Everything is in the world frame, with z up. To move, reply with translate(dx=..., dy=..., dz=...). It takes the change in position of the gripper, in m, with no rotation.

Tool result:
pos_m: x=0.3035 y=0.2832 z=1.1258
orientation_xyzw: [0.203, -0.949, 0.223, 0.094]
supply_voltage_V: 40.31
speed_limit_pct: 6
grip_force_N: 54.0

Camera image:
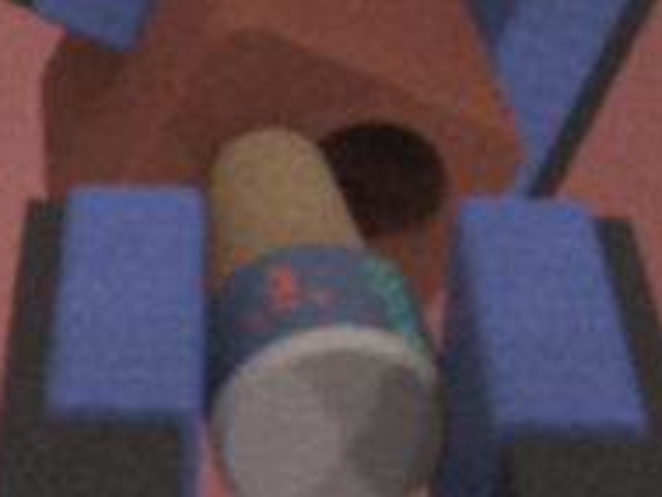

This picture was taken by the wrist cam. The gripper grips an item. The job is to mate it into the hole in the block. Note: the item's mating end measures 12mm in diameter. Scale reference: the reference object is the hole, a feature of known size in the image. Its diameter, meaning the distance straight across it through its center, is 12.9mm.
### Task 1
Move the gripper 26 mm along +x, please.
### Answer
translate(dx=0.0260, dy=0.0000, dz=0.0000)
